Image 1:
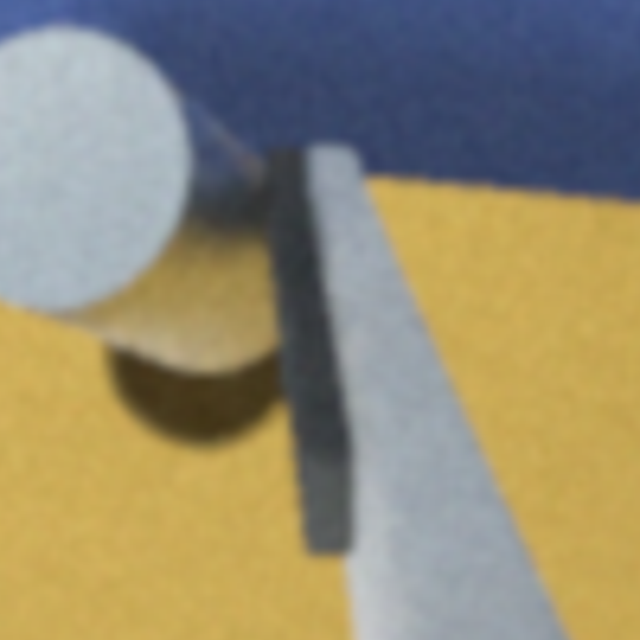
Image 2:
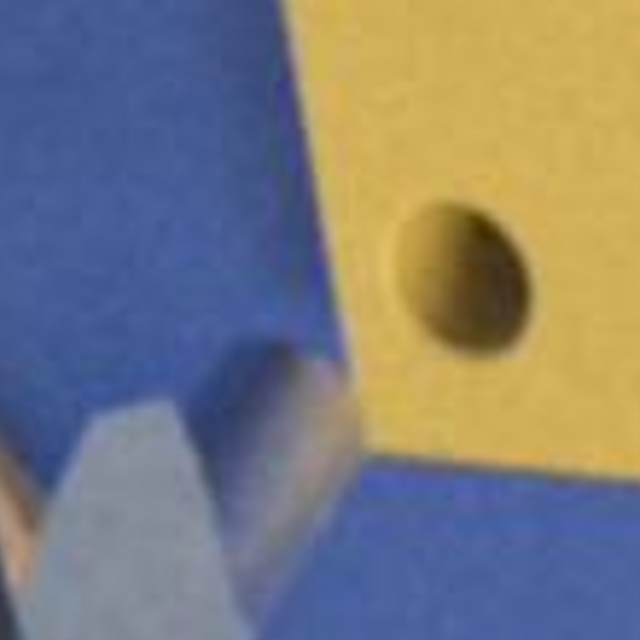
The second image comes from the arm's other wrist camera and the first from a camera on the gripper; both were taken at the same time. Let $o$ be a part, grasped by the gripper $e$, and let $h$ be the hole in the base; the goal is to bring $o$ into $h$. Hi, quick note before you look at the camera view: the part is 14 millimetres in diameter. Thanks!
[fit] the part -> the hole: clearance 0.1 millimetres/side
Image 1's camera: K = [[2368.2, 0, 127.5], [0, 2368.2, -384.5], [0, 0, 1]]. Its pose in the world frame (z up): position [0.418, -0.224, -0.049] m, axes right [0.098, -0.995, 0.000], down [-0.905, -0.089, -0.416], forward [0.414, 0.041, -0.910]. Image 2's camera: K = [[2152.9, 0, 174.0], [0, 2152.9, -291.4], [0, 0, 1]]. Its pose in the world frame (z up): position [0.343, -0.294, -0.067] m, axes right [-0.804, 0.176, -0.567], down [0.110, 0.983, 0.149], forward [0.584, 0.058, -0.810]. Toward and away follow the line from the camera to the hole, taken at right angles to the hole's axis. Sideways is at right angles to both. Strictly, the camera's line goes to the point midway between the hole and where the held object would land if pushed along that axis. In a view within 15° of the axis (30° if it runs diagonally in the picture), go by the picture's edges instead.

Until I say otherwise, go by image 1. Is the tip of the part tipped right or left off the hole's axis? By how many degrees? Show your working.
Tip at (206, 258)
30 mm back along its center line: (89, 188)
If it were straight, that would be at (223, 162)
The difference has a component of 133.2 px left
At about 18.81 px/mm, that's 133.2 / 18.81 = 7.1 mm
Its rear end leans asin(7.1 / 30) = 14° that way, so its tip points right
Answer: right, 14 degrees
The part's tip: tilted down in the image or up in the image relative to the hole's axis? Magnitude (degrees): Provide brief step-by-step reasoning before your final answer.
Tip at (206, 258)
30 mm back along its center line: (89, 188)
If it were straight, that would be at (223, 162)
The difference has a component of 22.0 px down in the image
At about 18.95 px/mm, that's 22.0 / 18.95 = 1.2 mm
Its rear end leans asin(1.2 / 30) = 2° that way, so its tip points up in the image
Answer: up, 2 degrees
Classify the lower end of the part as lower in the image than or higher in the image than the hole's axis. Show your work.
Tip at (206, 258), hole at (205, 340)
Gap along the axis ≈ 26.9 mm
Pushed straight in, it lands at (195, 318)
Its miss has a component of 21.1 px up in the image
Scale that way ≈ 13.83 px/mm
Offset = 21.1 / 13.83 = 1.5 mm
Answer: higher
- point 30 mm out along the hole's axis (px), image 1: (219, 274)
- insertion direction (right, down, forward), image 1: [0.00, 0.42, 0.91]
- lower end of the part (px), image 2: (288, 409)
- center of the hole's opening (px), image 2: (455, 279)
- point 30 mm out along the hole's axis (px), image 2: (281, 416)
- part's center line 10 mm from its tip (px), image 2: (234, 490)
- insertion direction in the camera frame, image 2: [0.57, -0.15, 0.81]
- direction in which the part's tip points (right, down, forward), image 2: [0.46, -0.37, 0.81]
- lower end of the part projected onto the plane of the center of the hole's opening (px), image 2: (443, 287)
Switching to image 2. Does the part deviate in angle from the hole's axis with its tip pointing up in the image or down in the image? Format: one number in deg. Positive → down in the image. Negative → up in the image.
-13
